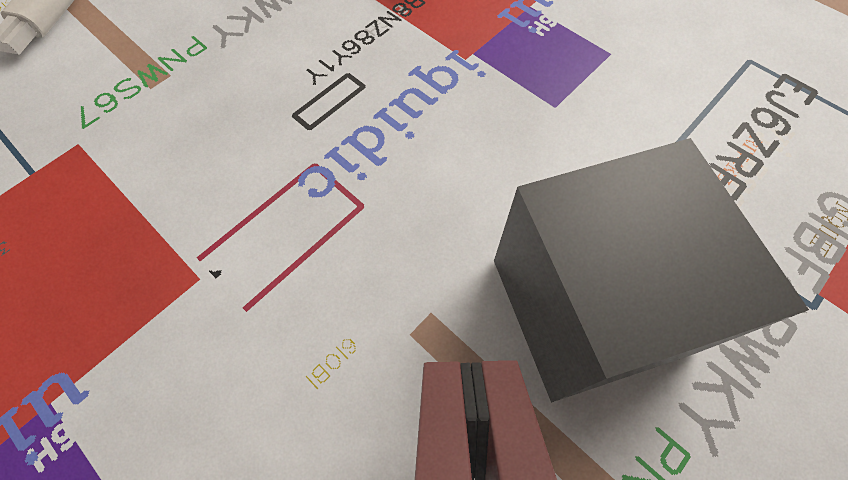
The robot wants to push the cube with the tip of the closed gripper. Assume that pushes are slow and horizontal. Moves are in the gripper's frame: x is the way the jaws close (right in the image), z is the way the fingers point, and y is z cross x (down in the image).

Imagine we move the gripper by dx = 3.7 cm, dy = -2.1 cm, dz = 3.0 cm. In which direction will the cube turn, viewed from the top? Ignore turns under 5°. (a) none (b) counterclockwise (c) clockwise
c

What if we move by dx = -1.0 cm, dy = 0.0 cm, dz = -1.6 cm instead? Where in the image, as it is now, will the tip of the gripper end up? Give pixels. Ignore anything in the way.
(429, 451)

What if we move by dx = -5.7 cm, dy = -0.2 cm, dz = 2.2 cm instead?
(272, 333)
